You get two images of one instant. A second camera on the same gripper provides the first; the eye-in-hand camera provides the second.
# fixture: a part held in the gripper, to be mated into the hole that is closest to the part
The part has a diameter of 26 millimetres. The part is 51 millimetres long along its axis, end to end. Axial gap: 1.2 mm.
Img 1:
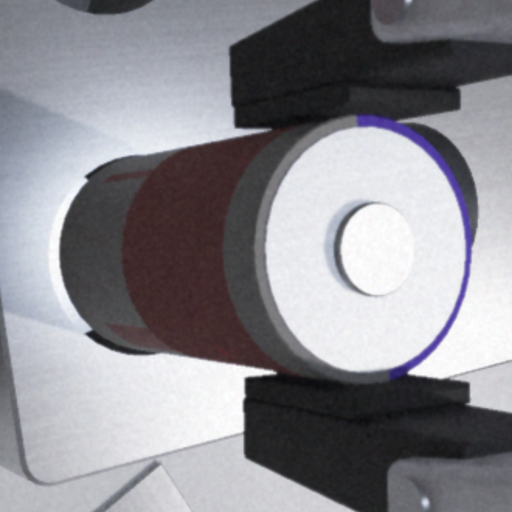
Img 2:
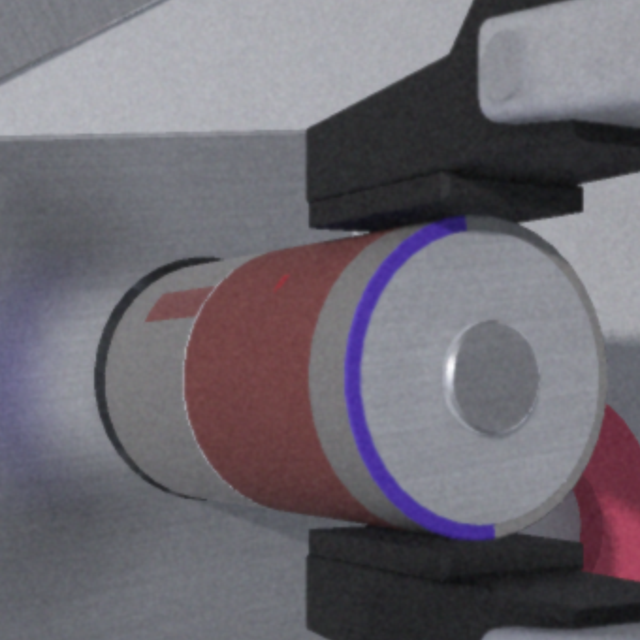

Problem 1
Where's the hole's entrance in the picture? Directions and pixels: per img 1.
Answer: [145, 255]
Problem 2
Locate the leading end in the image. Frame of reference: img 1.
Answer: [149, 252]
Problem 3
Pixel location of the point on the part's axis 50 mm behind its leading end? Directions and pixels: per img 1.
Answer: [370, 249]
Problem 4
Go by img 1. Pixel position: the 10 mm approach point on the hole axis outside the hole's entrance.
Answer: [178, 255]
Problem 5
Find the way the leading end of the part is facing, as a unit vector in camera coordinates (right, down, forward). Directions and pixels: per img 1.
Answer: [-0.50, 0.00, 0.86]
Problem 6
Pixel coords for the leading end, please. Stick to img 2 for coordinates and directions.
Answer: [213, 381]
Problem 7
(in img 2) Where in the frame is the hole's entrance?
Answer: [209, 378]
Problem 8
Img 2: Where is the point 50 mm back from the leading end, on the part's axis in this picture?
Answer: [486, 377]
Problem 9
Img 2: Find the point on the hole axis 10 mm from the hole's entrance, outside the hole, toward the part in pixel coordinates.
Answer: [250, 377]
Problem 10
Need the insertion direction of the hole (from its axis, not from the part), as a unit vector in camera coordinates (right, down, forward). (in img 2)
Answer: [-0.50, 0.00, 0.86]
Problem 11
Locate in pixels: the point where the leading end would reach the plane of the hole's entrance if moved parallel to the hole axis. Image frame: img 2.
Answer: [209, 381]
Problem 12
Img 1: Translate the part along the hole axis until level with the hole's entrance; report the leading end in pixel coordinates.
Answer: [145, 252]
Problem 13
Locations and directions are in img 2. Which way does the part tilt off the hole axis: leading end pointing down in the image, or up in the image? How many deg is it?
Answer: 0°
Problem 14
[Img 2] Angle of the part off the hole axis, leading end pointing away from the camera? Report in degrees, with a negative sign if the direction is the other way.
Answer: 0
